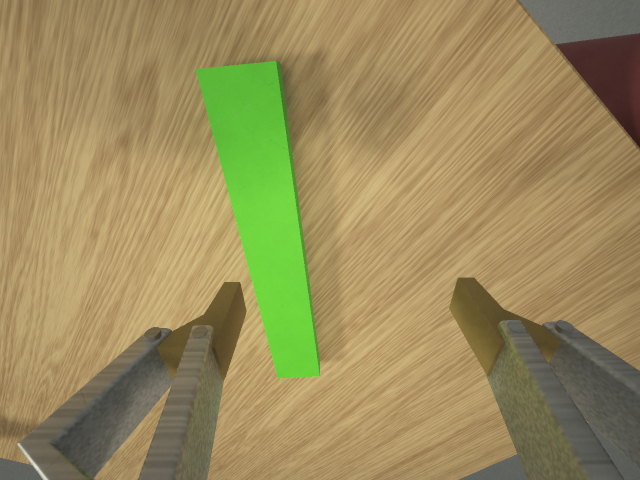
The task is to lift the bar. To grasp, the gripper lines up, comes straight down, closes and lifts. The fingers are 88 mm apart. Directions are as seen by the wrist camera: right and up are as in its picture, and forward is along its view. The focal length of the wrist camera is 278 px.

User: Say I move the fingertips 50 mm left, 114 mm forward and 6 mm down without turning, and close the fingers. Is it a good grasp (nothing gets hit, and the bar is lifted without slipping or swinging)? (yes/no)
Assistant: yes

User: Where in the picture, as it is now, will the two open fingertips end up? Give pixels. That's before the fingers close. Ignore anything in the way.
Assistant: (221, 276) and (327, 274)

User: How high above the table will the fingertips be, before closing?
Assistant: 7 mm

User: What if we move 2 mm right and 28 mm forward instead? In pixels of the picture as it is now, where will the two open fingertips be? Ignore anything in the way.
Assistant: (262, 286) and (431, 283)

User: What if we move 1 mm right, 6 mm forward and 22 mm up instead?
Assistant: (249, 244) and (447, 240)
